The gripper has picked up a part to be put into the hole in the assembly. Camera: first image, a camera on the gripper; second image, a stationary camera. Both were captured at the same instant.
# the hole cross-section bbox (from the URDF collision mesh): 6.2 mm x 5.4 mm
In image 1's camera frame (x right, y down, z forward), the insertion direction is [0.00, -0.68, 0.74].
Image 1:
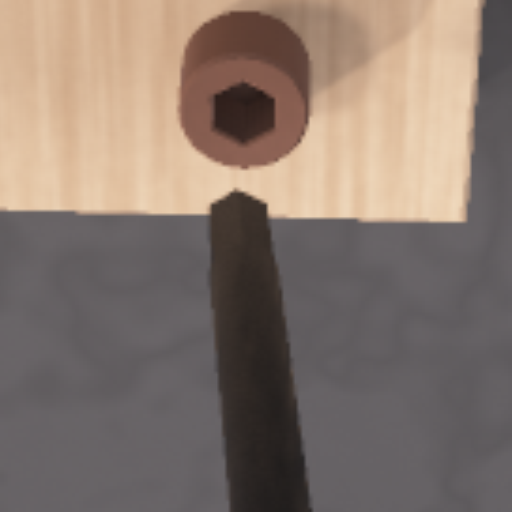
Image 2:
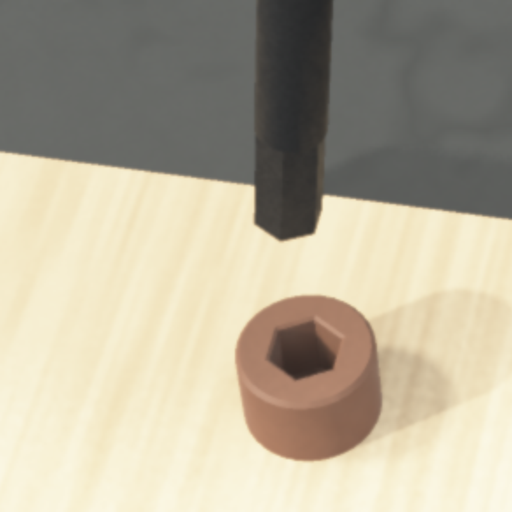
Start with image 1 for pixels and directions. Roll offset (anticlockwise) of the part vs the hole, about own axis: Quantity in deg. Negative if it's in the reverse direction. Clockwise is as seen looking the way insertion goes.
+1.8
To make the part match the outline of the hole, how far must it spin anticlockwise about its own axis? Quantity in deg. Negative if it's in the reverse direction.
-1.8
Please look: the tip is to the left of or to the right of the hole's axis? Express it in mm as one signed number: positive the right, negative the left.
0.0
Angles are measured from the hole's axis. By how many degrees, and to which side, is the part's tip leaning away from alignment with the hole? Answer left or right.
4.4 degrees, left
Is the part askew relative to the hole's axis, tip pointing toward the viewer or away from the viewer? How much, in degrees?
6.5 degrees away
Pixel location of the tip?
(237, 217)
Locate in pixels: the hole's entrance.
(243, 113)
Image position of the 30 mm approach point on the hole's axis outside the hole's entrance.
(232, 313)
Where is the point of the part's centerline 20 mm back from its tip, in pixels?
(251, 338)
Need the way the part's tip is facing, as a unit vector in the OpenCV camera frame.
[-0.09, -0.59, 0.80]
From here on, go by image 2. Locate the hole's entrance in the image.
(305, 347)
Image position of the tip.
(288, 219)
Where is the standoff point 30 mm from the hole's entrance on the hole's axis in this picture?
(272, 103)
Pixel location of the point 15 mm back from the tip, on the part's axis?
(292, 78)
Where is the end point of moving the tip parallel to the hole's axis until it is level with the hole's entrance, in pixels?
(305, 347)
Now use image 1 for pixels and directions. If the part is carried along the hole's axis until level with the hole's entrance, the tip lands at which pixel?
(243, 113)
